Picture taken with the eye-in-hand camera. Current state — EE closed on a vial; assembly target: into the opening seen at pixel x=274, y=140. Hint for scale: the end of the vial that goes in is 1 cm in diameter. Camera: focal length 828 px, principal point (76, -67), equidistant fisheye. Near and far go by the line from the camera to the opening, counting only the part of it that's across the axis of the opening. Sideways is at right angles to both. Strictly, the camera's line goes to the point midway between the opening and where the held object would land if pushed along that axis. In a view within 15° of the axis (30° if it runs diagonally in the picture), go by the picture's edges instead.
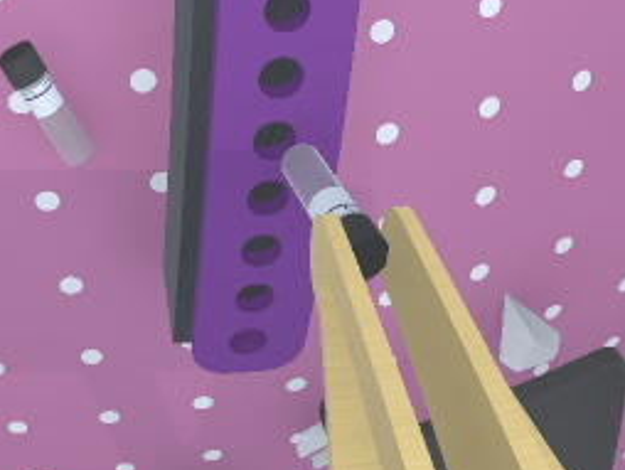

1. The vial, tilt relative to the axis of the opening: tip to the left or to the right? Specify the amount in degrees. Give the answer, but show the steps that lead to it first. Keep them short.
Tip at (298, 159)
30 mm back along its center line: (344, 229)
If it were straight, that would be at (329, 231)
The difference has a component of 15.1 px to the right
At about 4.58 px/mm, that's 15.1 / 4.58 = 3.3 mm
Its back end leans asin(3.3 / 30) = 6° that way, so its tip points to the left
So: left, 6°
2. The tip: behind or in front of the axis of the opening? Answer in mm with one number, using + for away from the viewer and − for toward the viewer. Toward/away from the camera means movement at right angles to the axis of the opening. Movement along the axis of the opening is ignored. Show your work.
Tip at (298, 159), opening at (274, 140)
Gap along the axis ≈ 2.1 mm
Pushed straight in, it lands at (296, 155)
Its miss has a component of 21.8 px away from the viewer
Scale that way ≈ 3.25 px/mm
Offset = 21.8 / 3.25 = 6.7 mm
So: 6.7
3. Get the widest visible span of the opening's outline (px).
45 px
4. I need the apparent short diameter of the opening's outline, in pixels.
37 px
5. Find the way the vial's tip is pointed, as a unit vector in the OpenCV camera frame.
[-0.12, -0.29, 0.95]
